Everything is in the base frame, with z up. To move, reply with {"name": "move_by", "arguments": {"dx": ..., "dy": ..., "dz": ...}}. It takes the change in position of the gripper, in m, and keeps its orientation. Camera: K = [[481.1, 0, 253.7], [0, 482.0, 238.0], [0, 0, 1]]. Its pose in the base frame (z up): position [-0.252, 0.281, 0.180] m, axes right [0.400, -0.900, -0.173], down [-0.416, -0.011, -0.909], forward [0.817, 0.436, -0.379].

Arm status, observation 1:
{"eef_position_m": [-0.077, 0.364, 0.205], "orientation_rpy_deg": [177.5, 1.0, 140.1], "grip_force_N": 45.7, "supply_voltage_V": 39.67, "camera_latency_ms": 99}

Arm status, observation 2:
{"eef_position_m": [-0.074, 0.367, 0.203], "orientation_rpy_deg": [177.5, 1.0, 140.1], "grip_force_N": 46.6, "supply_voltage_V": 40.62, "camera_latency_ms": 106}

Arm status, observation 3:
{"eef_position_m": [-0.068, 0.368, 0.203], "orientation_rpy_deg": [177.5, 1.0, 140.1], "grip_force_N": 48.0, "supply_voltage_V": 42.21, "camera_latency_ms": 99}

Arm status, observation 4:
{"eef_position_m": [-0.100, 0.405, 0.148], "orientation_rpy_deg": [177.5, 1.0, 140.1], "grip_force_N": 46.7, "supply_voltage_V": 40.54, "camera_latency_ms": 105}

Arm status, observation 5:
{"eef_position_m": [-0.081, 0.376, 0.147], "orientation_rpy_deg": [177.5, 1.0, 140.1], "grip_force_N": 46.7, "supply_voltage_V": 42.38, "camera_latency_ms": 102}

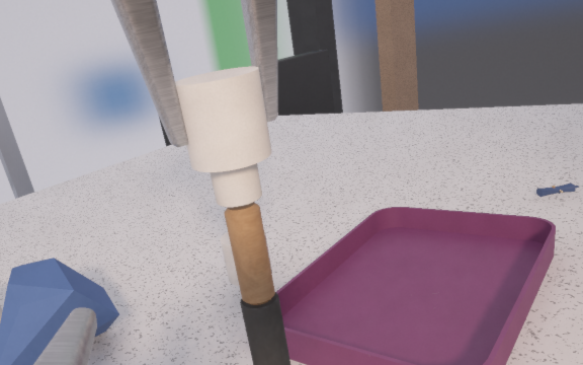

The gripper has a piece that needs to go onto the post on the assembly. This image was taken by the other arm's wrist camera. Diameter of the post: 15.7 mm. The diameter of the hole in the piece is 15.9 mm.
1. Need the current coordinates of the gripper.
[-0.081, 0.376, 0.147]

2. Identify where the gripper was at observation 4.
[-0.100, 0.405, 0.148]
